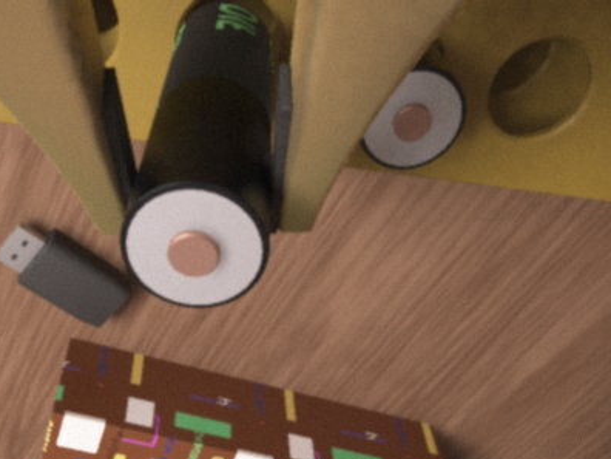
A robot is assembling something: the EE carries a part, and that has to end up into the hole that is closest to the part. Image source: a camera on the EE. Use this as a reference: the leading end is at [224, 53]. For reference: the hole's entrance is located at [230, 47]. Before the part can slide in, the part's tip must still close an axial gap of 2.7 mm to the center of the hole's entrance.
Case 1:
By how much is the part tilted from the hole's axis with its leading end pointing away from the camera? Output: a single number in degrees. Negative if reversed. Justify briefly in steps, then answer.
If it were straight, the part would be seen about 19° from end-on
It's seen about 20° from end-on
Its back end leans 20 - 19 = 1° further from the camera, so its leading end points nearer to the camera
=> -1
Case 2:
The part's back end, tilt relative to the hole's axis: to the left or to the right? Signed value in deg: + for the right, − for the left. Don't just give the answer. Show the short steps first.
Leading end at [224, 53]
50 mm back along its center line: [203, 188]
If it were straight, that would be at [225, 184]
The difference has a component of 22.0 px to the left
At about 7.34 px/mm, that's 22.0 / 7.34 = 3.0 mm
Its back end leans asin(3.0 / 50) = 3° that way, so its leading end points to the right
=> -3
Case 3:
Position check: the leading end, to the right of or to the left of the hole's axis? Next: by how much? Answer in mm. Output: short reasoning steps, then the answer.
Leading end at [224, 53], hole at [230, 47]
Gap along the axis ≈ 2.7 mm
Pushed straight in, it lands at [224, 48]
Its miss has a component of 5.8 px to the left
Scale that way ≈ 5.27 px/mm
Offset = 5.8 / 5.27 = 1.1 mm
=> 1.1 mm left
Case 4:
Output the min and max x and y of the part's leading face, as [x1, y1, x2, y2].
[175, 0, 273, 101]
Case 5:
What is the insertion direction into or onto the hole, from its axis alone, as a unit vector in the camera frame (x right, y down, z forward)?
[0.01, -0.68, 0.73]
